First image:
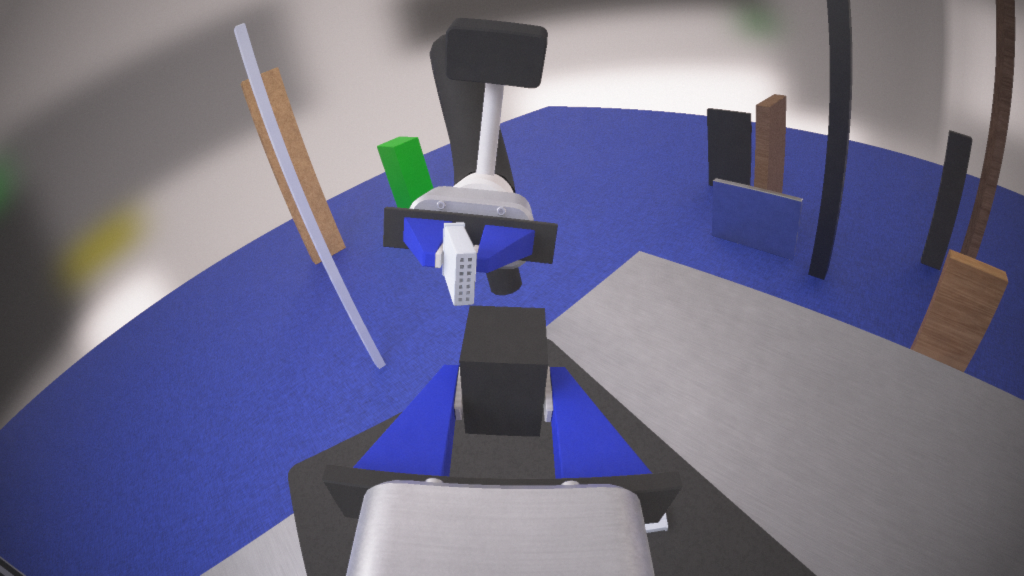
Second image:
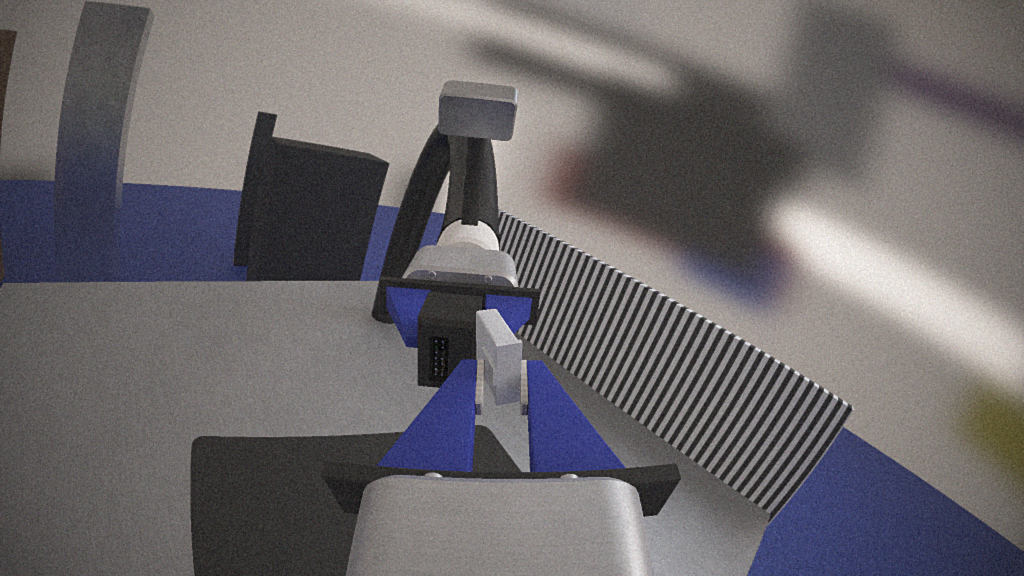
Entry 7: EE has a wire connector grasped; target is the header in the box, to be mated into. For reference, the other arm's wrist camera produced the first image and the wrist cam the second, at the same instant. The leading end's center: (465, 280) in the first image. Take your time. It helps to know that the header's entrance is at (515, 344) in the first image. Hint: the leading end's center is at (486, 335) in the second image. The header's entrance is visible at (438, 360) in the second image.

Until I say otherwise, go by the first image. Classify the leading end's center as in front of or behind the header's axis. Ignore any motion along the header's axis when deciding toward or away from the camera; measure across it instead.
In front
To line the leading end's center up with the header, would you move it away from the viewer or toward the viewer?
Away
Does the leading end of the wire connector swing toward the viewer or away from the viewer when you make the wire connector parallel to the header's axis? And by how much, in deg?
3° away
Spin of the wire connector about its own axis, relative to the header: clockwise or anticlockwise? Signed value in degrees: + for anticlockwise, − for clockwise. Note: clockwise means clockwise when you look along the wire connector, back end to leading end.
5
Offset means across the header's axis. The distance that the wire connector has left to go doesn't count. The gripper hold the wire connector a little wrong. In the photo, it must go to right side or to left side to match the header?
Right side
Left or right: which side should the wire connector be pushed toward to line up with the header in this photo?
right
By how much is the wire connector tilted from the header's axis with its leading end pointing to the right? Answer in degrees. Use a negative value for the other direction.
18
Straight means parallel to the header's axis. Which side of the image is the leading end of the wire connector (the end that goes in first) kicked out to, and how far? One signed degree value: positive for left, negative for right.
-18°
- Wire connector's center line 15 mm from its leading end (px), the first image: (458, 262)
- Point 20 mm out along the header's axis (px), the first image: (516, 314)
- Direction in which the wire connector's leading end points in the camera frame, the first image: [0.29, 0.51, -0.81]
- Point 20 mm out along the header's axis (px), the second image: (432, 384)
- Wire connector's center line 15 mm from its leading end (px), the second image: (497, 355)
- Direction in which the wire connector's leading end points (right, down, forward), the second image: [-0.33, -0.39, 0.86]
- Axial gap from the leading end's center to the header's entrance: 13 mm
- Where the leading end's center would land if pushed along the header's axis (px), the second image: (487, 322)
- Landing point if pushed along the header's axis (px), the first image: (460, 298)
